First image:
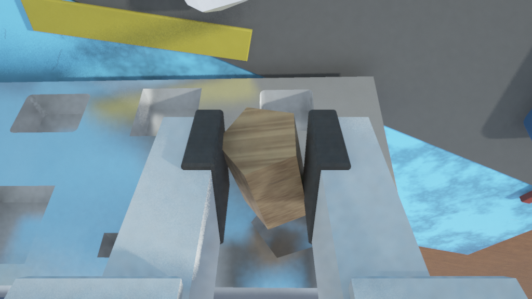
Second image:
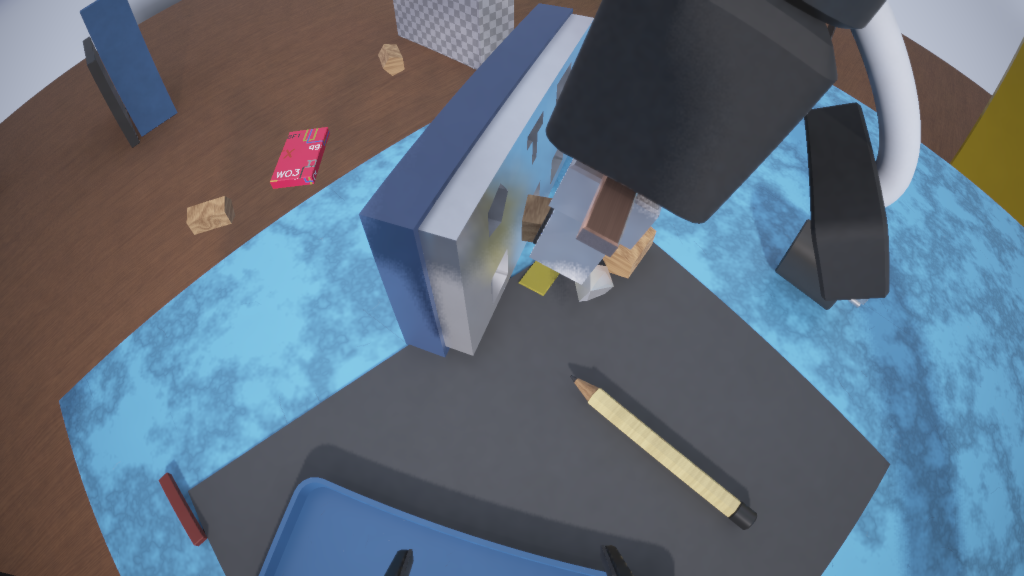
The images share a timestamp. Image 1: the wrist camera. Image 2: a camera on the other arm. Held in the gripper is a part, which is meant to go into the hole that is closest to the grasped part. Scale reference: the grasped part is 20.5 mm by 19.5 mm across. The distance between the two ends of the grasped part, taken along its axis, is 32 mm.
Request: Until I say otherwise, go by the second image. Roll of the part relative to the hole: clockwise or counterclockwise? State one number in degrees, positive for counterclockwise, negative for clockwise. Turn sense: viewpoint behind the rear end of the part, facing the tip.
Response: 1
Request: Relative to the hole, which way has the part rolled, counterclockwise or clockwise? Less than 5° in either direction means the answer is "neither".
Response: neither
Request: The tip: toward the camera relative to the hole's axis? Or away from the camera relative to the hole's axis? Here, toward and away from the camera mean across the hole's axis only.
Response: away
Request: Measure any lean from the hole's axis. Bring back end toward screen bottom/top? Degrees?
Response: Toward screen bottom, 6°
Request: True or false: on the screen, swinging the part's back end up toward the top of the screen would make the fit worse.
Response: True
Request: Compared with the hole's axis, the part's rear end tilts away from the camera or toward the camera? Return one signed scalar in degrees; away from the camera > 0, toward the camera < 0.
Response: 5
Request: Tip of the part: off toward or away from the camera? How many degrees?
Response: Toward, 5°
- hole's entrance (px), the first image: [288, 222]
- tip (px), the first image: [278, 197]
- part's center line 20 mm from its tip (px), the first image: [267, 163]
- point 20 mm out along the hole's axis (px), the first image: [289, 194]
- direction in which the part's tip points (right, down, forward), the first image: [0.18, 0.56, 0.81]
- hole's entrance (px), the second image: [497, 209]
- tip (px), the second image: [525, 216]
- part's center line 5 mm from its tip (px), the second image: [537, 218]
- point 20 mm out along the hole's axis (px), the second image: [541, 221]
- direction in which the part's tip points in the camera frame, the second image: [-0.98, -0.18, 0.13]
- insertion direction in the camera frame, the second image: [-0.94, -0.29, 0.20]
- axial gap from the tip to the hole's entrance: 12 mm
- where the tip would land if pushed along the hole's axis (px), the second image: [500, 209]
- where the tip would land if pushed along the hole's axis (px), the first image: [279, 213]
